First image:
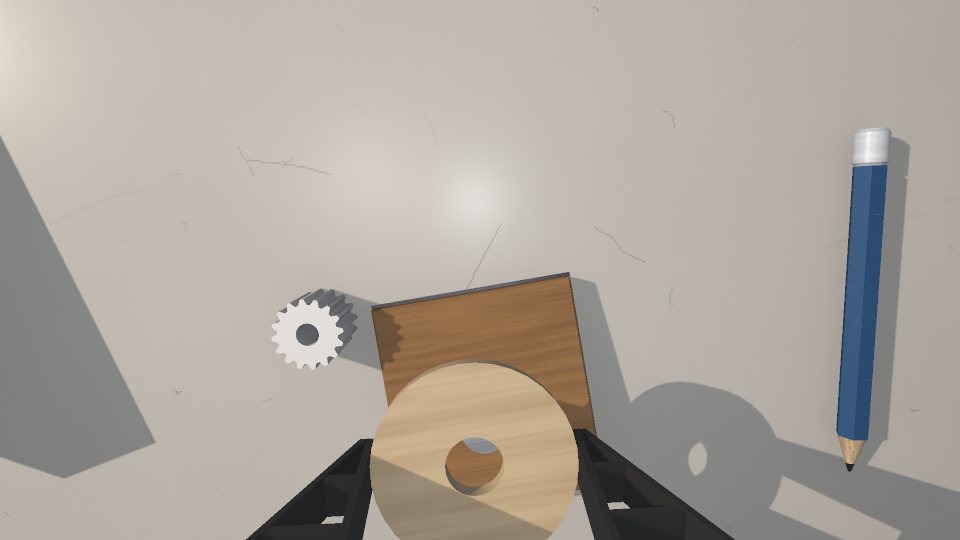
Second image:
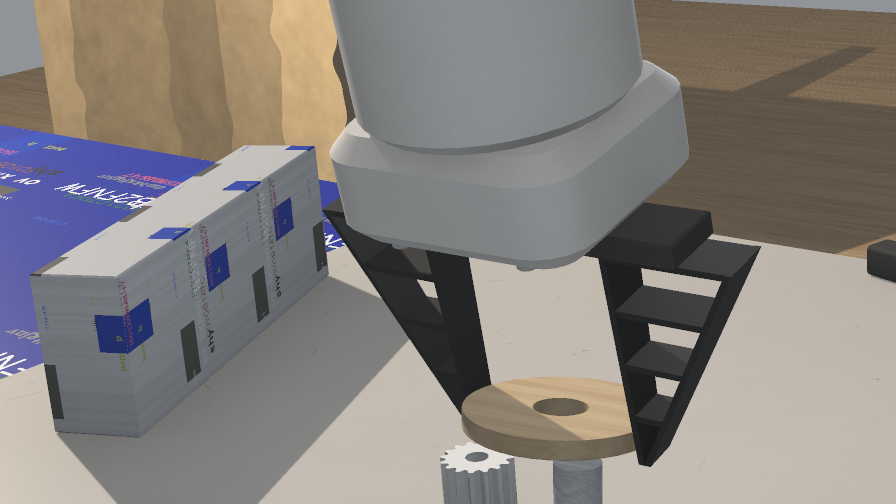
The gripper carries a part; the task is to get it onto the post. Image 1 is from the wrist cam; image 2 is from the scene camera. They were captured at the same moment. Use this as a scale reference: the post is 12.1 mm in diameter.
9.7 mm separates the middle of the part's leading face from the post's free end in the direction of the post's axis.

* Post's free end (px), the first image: (484, 430)
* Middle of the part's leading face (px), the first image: (474, 458)
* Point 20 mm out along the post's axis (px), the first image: (484, 460)
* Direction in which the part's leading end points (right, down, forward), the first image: [-0.03, -0.03, 1.00]
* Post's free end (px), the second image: (577, 462)
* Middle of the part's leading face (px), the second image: (560, 426)
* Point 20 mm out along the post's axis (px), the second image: (576, 383)
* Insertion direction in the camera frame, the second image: [0.03, 0.98, 0.21]
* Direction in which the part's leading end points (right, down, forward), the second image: [0.01, 0.97, 0.23]
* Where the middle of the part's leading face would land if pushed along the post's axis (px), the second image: (560, 464)
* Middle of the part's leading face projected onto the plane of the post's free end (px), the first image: (474, 444)
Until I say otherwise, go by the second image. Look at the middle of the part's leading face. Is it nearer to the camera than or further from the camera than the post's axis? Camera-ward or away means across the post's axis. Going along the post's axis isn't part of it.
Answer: Nearer
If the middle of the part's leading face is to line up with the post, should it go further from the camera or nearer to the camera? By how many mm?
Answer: Further, 1 mm
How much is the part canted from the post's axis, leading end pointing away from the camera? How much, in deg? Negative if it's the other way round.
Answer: 0.9
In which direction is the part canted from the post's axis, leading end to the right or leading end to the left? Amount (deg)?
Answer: Left, 1.2 degrees
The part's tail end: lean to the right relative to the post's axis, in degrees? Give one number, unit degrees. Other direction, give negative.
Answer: 1.2
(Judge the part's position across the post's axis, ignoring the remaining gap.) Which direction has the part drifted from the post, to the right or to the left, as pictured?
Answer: It has drifted to the left.
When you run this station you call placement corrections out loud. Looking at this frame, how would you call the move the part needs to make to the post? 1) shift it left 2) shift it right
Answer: 2
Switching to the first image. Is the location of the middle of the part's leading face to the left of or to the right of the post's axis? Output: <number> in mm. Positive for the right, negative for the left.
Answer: -2
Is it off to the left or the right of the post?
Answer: left
